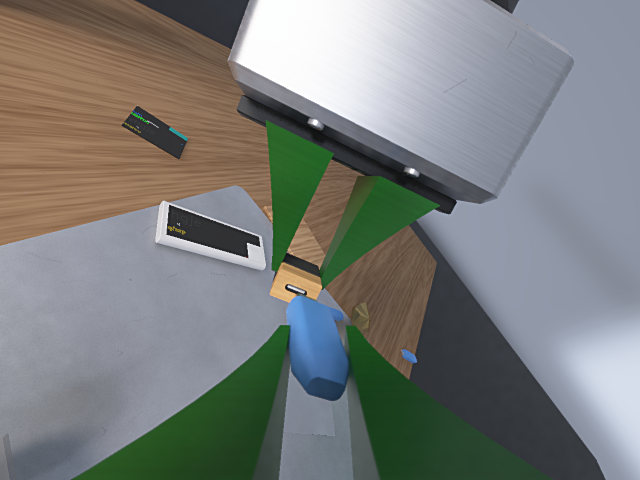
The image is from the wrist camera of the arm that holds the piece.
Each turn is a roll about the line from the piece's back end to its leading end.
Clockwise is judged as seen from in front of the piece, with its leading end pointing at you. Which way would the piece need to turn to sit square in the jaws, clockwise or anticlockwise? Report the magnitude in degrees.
Clockwise, 27 degrees
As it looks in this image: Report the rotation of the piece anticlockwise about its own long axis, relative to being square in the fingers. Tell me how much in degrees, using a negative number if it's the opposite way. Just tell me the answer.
-27
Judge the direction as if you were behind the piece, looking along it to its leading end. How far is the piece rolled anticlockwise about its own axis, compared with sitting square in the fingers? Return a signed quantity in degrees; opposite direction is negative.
-27
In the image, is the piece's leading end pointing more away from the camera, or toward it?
Away
